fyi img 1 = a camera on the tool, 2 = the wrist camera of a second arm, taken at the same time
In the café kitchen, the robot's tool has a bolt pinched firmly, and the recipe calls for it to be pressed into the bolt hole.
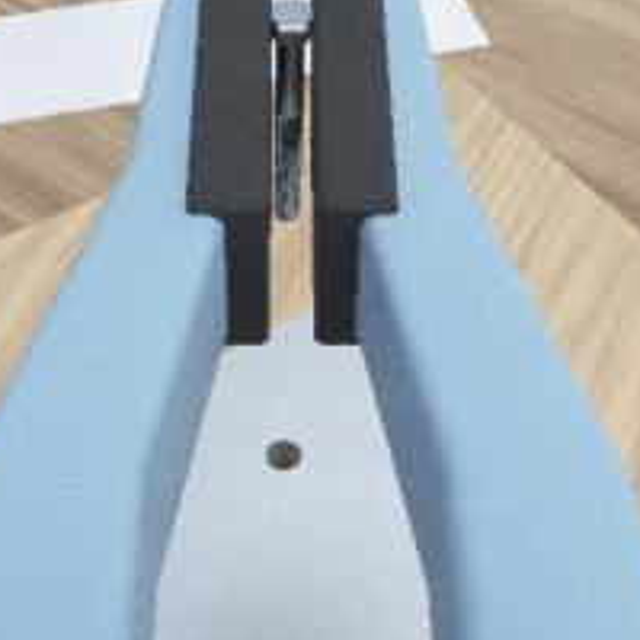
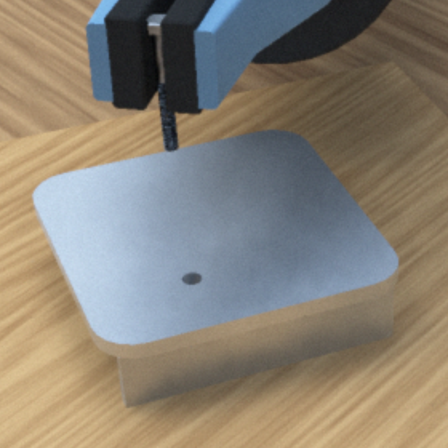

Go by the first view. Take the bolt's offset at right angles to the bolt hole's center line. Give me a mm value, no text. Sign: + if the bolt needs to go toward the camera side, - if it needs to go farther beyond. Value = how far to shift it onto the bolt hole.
4.6

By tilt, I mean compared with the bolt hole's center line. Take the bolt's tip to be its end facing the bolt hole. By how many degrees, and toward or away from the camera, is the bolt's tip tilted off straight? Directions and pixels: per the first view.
2 degrees, away from the camera.

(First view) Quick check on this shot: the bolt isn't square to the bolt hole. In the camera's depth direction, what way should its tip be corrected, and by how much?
Toward the camera, 2°
